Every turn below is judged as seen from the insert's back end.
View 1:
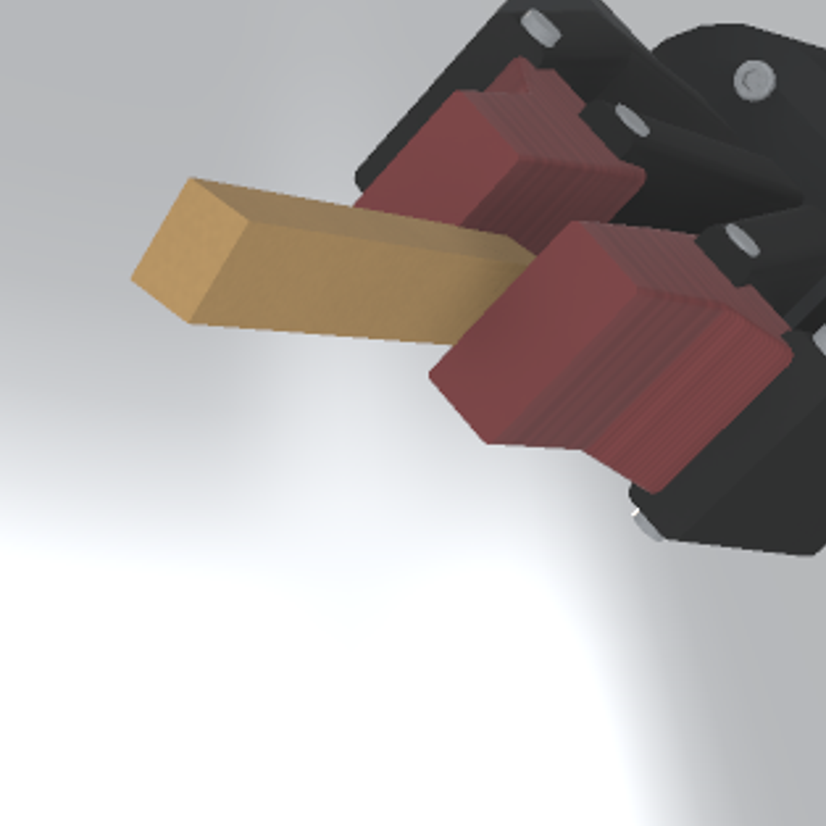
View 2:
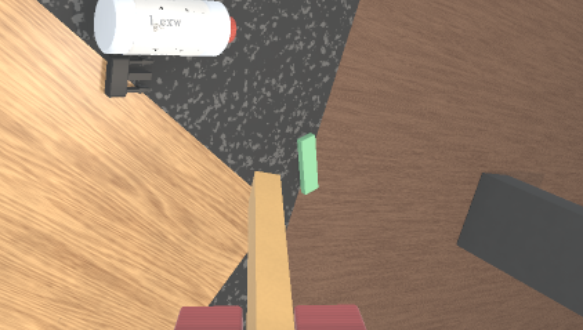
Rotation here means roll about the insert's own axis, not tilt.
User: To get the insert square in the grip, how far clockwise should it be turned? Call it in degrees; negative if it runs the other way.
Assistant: -12
